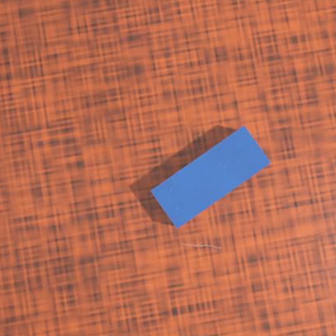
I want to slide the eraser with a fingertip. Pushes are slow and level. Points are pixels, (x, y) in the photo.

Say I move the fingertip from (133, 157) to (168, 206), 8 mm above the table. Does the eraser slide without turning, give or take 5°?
No.
